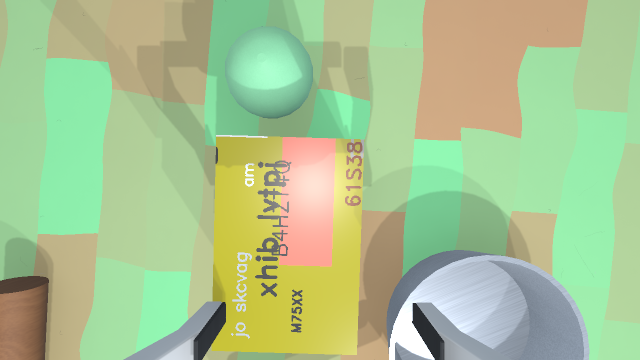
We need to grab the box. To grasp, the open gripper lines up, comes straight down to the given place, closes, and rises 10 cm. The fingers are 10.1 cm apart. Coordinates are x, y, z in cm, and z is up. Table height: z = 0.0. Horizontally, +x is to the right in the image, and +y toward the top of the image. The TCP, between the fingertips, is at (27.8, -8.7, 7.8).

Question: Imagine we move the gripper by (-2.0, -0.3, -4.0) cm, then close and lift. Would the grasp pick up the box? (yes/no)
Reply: yes
